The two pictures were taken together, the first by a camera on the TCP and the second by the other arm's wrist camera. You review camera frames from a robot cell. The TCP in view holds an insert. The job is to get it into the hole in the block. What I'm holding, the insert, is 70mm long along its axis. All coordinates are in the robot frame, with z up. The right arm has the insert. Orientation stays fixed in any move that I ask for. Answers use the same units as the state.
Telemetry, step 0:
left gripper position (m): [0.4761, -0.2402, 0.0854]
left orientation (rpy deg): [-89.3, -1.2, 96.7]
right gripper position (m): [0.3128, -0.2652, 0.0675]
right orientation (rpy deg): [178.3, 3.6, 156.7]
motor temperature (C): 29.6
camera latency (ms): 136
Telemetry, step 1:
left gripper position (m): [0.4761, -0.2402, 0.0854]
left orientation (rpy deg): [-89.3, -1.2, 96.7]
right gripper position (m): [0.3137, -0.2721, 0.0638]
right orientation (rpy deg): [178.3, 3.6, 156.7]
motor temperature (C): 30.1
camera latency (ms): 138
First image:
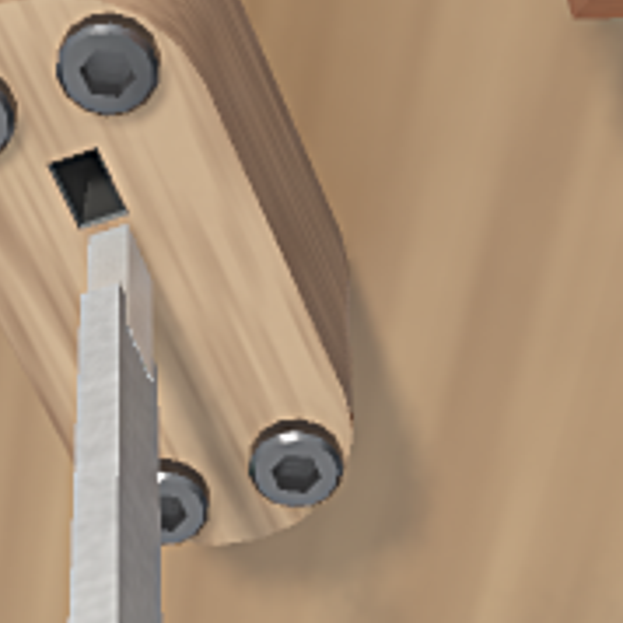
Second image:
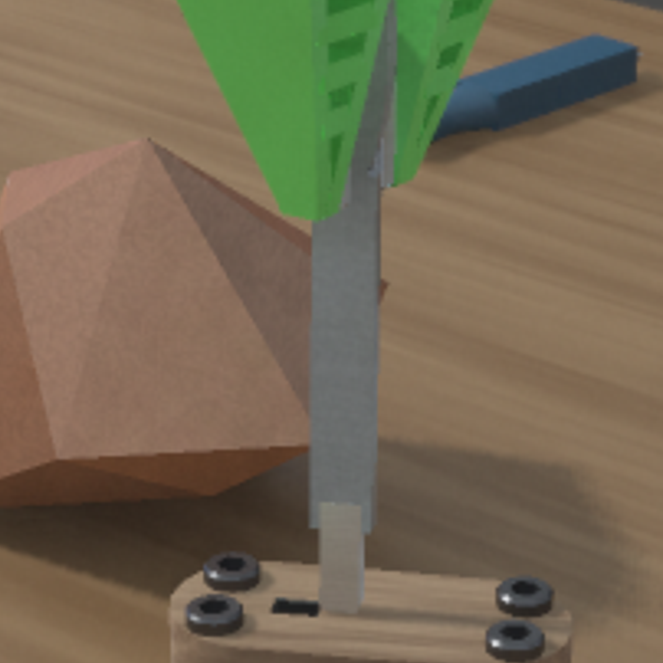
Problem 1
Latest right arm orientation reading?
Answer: [178.3, 3.6, 156.7]
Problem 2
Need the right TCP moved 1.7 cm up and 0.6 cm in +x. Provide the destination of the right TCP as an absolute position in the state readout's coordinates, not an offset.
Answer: [0.3197, -0.2721, 0.0808]
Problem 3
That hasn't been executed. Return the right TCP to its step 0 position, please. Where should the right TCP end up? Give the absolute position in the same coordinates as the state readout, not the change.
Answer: [0.3128, -0.2652, 0.0675]
